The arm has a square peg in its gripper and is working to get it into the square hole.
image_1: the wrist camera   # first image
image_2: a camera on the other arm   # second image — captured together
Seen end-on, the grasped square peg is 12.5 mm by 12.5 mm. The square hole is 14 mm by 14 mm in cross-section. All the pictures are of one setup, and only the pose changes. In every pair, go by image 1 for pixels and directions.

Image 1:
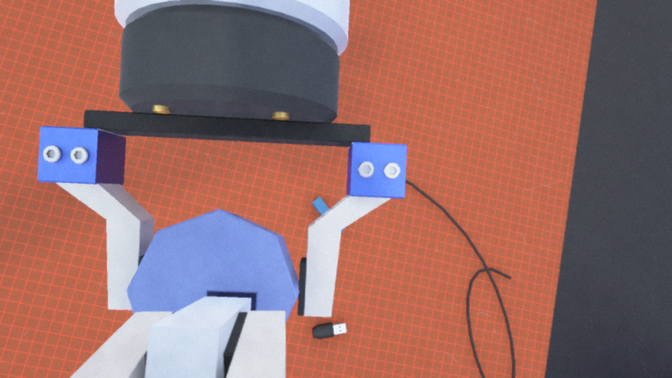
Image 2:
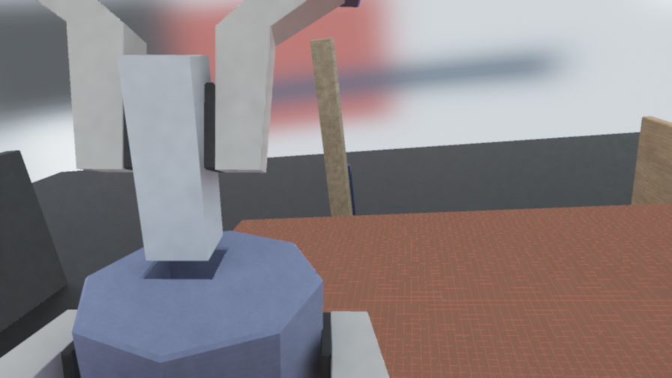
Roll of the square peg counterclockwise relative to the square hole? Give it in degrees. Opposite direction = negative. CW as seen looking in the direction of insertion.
0
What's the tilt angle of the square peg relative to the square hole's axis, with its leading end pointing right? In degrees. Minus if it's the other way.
0
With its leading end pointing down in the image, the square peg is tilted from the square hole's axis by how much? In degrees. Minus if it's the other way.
0
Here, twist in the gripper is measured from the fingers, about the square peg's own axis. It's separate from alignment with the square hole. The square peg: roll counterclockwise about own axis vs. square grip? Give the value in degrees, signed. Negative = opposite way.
-2
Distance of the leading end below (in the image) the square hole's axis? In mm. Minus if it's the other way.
0.1

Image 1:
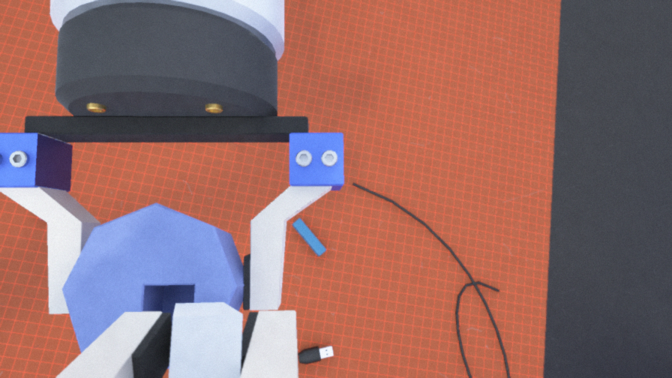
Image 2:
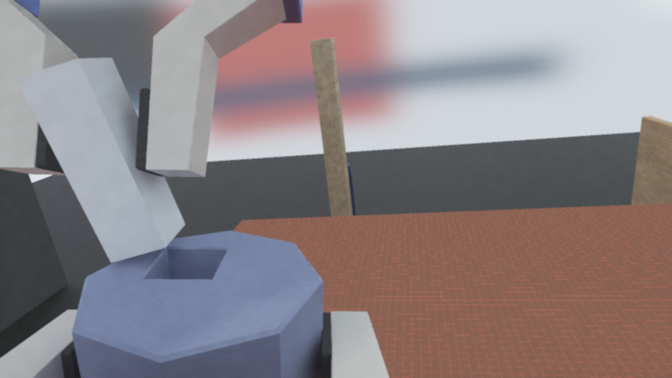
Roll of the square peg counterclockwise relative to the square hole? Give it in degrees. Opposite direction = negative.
-1
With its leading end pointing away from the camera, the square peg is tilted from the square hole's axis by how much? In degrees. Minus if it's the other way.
17
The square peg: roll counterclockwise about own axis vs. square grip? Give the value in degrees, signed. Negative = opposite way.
0
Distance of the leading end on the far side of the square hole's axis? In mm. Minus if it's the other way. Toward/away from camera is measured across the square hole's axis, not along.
-7.9
